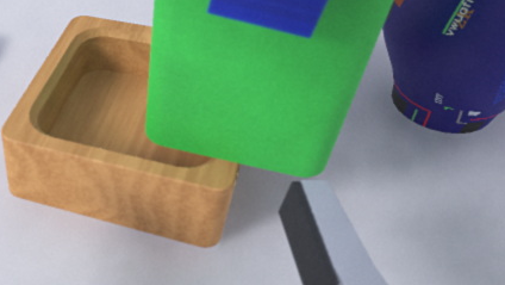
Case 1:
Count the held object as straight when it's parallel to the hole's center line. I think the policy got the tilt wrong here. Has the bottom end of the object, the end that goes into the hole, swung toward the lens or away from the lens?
away
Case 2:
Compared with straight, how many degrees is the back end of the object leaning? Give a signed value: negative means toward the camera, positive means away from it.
-3°
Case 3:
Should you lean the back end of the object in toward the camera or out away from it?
away
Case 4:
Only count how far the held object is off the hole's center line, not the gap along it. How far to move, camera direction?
2 mm away from the camera.
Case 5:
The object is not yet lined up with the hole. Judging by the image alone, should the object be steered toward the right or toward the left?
Toward the left
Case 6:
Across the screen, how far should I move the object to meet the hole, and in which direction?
27 mm to the left
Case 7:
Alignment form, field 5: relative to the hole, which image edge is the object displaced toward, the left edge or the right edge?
Right edge
